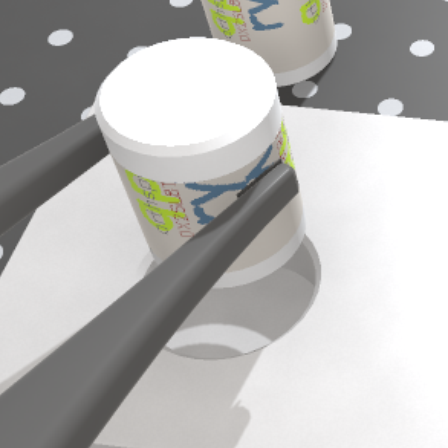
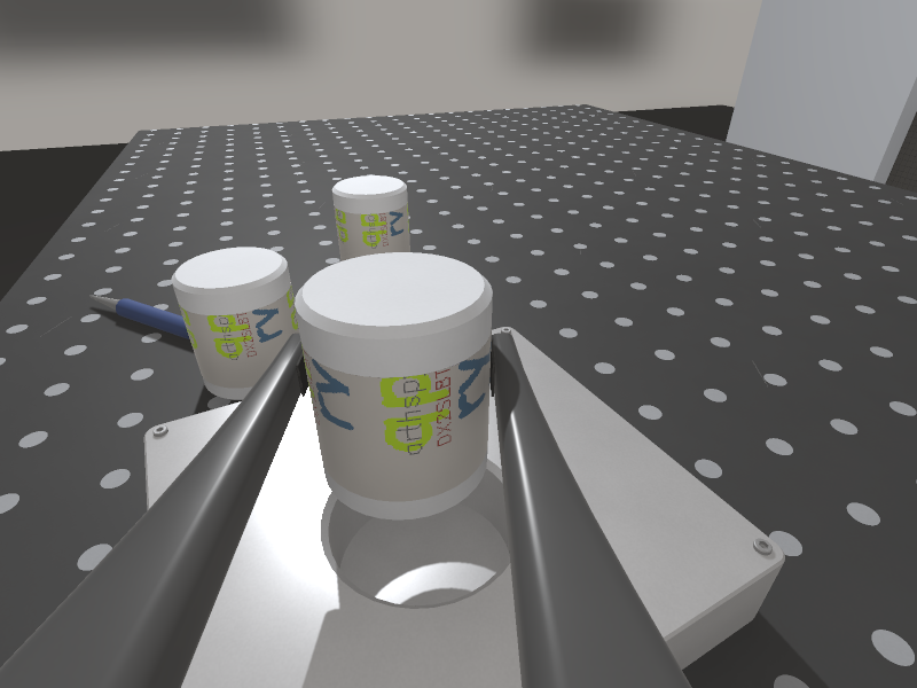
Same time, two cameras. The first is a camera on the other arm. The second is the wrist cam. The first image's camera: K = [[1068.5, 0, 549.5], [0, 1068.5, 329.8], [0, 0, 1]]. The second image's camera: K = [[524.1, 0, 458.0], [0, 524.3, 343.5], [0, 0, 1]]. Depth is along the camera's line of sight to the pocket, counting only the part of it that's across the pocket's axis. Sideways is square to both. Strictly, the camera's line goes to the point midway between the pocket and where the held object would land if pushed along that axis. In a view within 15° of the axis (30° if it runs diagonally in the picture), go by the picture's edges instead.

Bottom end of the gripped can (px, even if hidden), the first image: (229, 232)
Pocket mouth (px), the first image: (226, 281)
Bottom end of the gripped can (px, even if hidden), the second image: (407, 461)
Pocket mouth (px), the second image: (423, 512)
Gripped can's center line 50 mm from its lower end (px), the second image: (396, 310)
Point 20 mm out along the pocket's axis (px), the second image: (420, 462)
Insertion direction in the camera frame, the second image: [0.00, 0.84, 0.54]
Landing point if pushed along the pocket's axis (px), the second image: (408, 486)
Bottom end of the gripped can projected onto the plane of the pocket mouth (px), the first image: (237, 254)

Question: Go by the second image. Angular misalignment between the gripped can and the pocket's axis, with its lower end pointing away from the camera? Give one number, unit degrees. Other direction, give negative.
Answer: -2

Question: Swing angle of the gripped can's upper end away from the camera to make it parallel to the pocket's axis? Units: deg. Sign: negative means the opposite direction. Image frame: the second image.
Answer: -2

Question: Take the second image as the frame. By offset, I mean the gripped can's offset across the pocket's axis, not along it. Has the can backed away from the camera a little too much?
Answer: Yes
